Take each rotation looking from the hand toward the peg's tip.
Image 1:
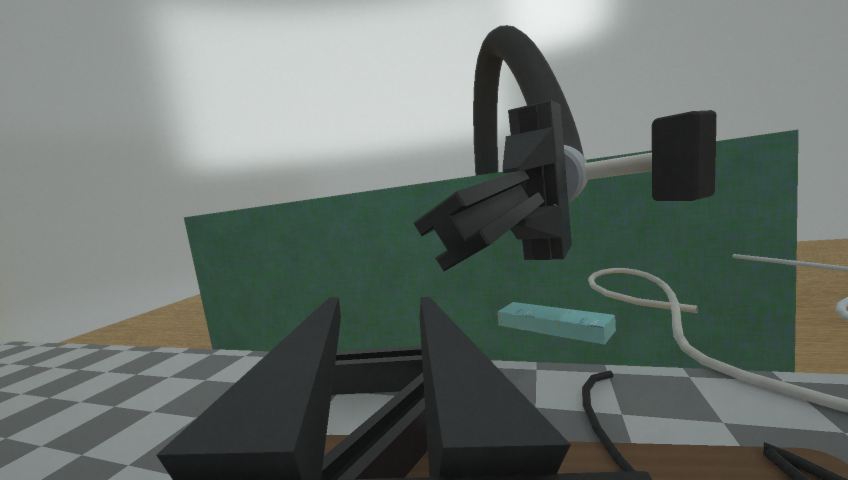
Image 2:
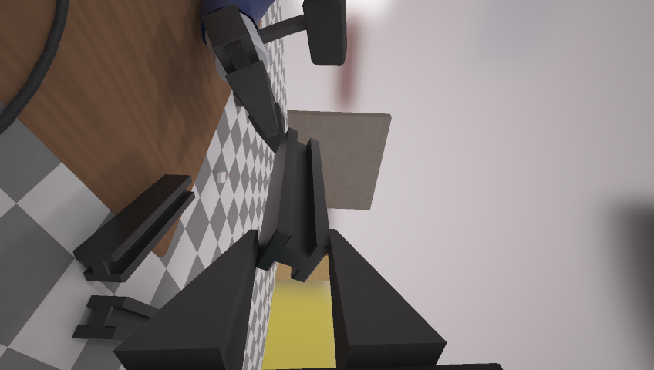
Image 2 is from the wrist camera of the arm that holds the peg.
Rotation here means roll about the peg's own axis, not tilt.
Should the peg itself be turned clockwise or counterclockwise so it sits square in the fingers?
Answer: Counterclockwise
